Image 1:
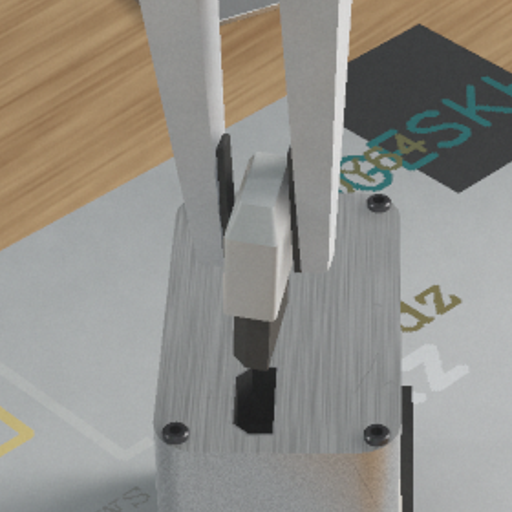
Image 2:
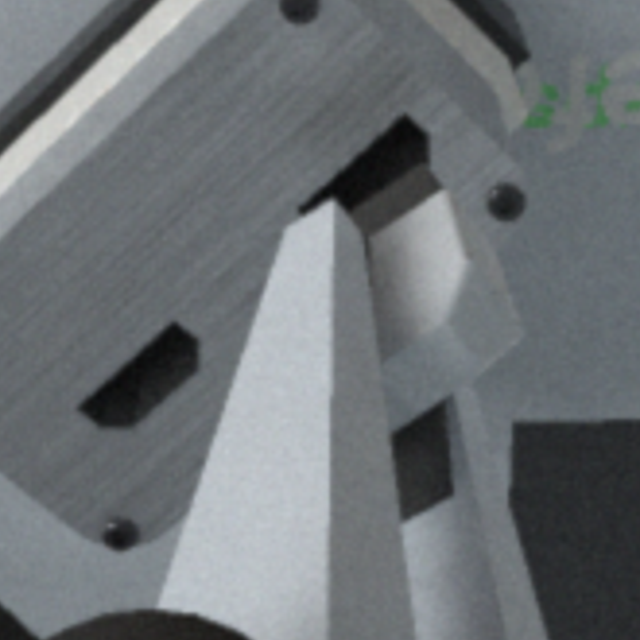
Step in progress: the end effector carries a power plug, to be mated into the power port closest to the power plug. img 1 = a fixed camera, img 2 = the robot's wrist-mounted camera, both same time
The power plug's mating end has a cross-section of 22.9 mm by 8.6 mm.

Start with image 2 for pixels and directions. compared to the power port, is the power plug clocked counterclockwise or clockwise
clockwise
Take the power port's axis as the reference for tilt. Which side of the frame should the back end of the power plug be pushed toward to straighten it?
Left
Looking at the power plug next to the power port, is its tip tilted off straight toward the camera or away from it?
Its tip is tilted off away from the camera.
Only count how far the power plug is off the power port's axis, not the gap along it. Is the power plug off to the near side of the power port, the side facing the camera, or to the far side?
near
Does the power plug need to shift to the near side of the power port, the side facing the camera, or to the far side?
far
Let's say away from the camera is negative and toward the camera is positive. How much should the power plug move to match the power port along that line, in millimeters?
-2 mm
